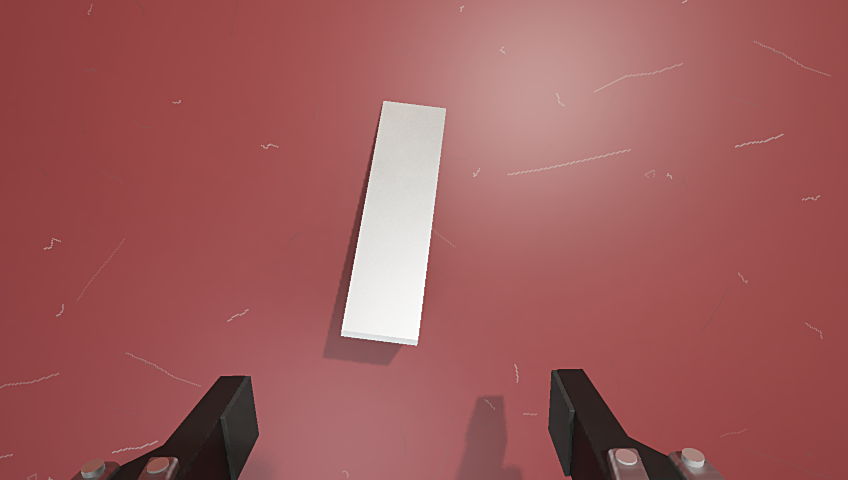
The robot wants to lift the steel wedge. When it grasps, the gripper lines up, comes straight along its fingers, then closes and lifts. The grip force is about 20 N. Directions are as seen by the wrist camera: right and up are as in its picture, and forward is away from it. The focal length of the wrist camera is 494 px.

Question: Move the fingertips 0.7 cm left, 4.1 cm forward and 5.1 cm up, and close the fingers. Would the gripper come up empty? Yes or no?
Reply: No

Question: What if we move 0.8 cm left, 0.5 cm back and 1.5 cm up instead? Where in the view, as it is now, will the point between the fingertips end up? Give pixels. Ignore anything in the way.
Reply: [375, 358]

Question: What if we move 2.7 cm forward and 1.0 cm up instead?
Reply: [405, 352]

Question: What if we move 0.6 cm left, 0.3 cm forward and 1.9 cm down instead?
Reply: [384, 458]

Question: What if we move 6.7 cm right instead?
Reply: [615, 402]

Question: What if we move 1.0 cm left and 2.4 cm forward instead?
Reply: [377, 381]

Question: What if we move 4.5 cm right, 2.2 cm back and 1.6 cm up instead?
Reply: [564, 369]
